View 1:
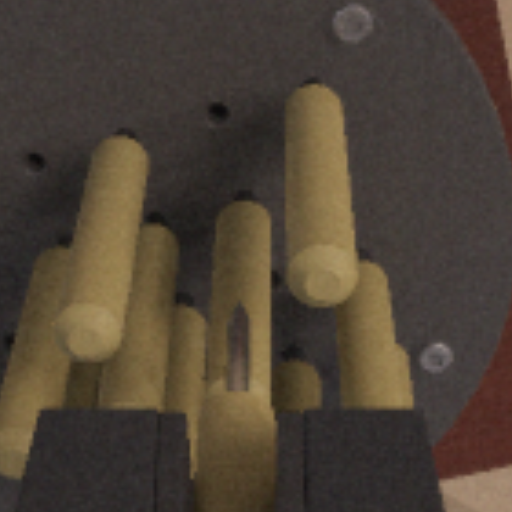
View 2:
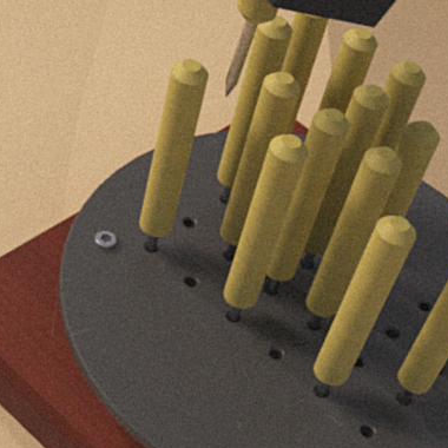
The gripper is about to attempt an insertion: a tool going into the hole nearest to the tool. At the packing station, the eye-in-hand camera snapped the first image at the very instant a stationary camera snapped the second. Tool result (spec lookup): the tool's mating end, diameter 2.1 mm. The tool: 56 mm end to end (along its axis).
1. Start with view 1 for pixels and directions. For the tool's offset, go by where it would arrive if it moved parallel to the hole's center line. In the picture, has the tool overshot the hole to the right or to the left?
It has overshot to the right.
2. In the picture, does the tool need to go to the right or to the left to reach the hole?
It needs to go to the left.
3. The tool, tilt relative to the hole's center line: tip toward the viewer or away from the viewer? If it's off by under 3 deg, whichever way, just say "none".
Toward
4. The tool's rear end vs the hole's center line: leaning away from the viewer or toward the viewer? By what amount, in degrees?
5 deg away
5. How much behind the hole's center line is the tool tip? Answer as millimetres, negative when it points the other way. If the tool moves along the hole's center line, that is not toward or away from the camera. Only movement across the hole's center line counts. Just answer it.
-1
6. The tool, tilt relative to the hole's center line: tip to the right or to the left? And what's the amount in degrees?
0 deg
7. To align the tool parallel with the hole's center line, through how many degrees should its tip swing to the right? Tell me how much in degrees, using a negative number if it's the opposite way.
0
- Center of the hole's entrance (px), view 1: [217, 115]
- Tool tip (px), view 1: [239, 302]
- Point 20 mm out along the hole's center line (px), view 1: [211, 192]
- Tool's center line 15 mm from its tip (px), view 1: [236, 405]
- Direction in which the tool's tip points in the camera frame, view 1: [0.00, -0.67, 0.74]
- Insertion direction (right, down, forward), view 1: [0.00, -0.60, 0.80]
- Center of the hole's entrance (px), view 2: [191, 281]
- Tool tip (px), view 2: [226, 96]
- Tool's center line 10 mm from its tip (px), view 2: [243, 46]
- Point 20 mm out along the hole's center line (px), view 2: [211, 209]
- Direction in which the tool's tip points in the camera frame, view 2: [-0.26, 0.63, 0.73]
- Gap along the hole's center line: 44 mm
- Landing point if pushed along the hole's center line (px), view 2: [181, 269]
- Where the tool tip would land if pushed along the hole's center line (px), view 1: [246, 112]
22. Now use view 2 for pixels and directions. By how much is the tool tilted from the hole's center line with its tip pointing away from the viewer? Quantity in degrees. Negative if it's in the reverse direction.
-3
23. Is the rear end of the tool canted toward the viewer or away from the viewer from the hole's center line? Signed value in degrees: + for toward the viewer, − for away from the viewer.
-3
